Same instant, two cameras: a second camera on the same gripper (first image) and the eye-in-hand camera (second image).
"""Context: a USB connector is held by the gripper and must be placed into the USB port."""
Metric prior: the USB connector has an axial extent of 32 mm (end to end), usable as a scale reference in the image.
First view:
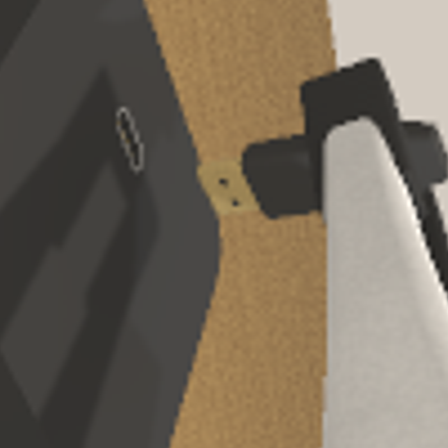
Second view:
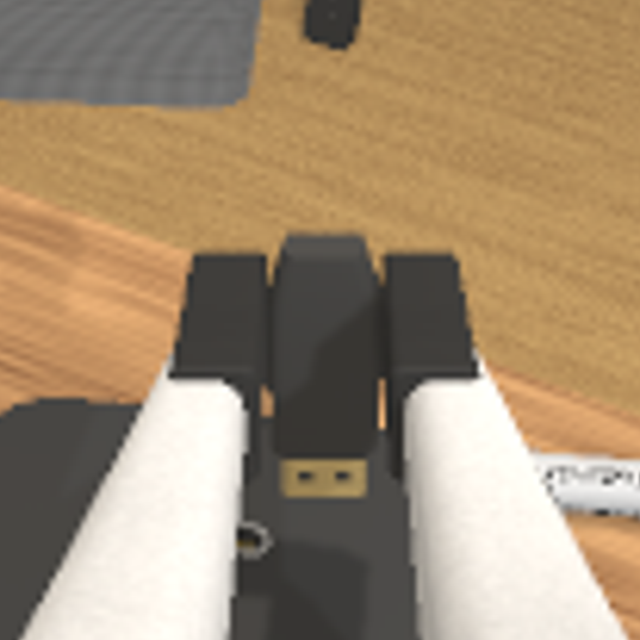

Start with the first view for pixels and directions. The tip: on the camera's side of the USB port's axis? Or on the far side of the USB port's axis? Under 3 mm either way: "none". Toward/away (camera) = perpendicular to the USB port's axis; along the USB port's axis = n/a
far side
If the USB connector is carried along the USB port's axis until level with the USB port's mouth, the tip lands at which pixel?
(150, 193)
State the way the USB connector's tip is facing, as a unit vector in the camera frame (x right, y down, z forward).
[-0.89, 0.20, 0.40]
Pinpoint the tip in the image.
(209, 190)
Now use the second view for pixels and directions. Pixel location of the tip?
(324, 490)
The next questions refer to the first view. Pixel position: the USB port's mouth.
(130, 139)
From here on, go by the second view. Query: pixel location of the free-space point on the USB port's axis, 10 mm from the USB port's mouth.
(234, 469)
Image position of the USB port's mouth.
(223, 537)
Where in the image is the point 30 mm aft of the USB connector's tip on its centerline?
(324, 259)
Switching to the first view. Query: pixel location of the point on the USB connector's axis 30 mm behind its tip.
(428, 153)
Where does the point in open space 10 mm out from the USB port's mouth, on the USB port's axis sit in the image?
(202, 134)
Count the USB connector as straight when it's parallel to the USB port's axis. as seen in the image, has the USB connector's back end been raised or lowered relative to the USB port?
it's been raised.
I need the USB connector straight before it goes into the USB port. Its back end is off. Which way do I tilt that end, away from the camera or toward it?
Away from the camera.
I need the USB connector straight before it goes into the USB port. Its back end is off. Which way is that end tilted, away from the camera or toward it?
Toward the camera.
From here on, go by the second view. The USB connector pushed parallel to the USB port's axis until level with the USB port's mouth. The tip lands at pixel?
(312, 546)
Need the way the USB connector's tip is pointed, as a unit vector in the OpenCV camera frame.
[0.00, 0.83, 0.56]
